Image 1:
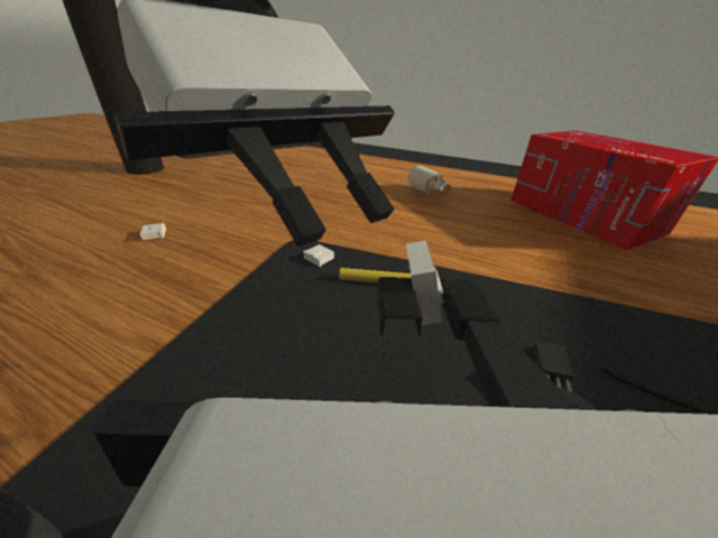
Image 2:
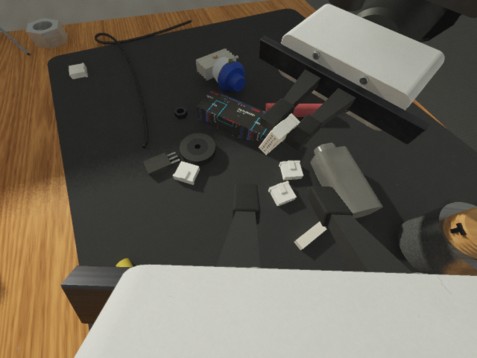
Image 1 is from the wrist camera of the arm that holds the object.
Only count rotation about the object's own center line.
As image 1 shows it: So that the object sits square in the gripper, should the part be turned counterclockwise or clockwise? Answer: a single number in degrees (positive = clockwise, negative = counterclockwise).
15
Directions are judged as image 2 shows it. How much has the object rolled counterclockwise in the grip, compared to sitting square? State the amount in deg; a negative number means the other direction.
-15
